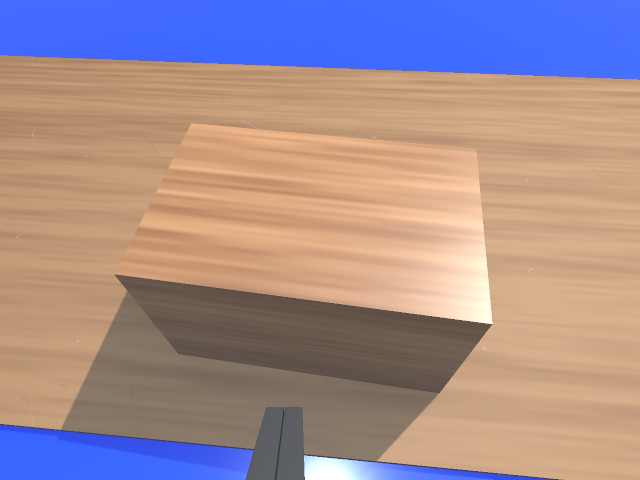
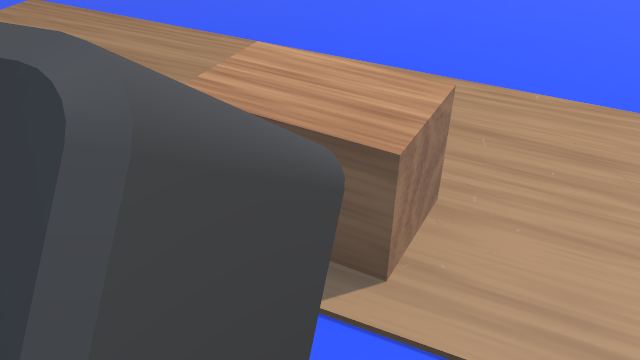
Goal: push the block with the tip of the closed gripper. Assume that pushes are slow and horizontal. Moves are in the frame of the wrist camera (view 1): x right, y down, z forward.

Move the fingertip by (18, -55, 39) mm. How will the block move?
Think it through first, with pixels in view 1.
The push goes from (285, 438) to (347, 220).
In view 1, it goes mostly up.
The center of mass is at (316, 259). Projected to the push's height, it's at (315, 247).
The push's line passes right of the center of mass.
Pushing up, right of the center of mass, turns it counterclockwise.
Answer: It slides, and turns counterclockwise by about 25° (seen from above).

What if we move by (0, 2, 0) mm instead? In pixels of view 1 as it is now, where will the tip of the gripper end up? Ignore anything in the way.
(285, 445)
